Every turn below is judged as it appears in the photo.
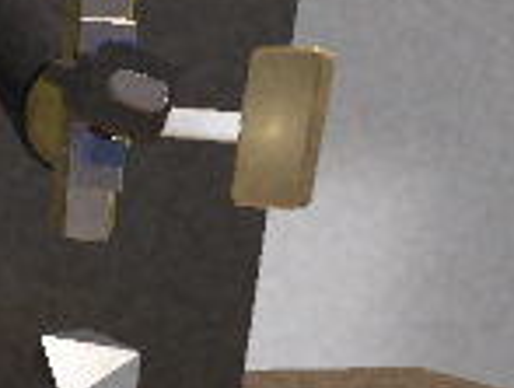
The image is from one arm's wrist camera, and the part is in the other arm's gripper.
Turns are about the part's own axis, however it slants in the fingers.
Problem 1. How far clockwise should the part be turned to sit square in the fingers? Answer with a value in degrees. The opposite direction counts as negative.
-16
